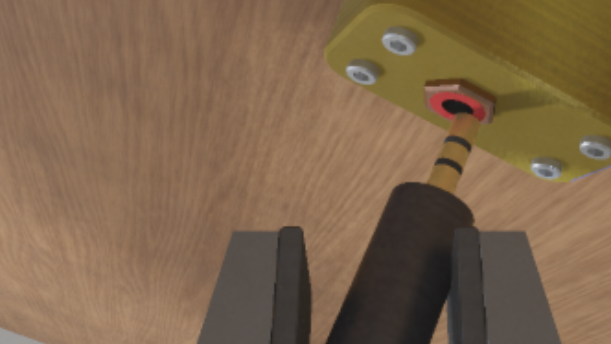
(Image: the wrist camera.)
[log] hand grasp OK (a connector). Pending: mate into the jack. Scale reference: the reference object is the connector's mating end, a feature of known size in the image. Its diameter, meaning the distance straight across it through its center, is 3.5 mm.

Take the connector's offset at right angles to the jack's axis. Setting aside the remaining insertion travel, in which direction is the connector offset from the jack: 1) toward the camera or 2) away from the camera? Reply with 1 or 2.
2

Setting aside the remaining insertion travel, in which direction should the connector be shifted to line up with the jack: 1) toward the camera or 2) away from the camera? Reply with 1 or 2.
1

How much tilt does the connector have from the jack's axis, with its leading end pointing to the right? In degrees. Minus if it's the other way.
4

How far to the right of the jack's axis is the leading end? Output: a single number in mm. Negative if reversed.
1.7

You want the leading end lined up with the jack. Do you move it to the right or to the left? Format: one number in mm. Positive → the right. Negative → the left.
-1.7

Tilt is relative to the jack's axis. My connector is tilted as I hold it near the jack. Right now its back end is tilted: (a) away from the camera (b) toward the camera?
b

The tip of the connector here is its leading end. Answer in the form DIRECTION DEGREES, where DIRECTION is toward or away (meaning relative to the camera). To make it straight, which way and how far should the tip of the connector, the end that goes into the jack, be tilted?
toward 8
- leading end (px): (468, 118)
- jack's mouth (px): (457, 107)
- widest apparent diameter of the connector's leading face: 19 px
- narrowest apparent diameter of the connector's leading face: 11 px
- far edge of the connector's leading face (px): (466, 123)
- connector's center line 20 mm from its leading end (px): (415, 251)
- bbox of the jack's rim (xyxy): [441, 98, 473, 116]
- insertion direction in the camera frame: [0.30, -0.85, 0.43]

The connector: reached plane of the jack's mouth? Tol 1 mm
yes
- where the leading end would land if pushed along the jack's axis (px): (468, 116)
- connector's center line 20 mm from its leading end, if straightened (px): (424, 264)
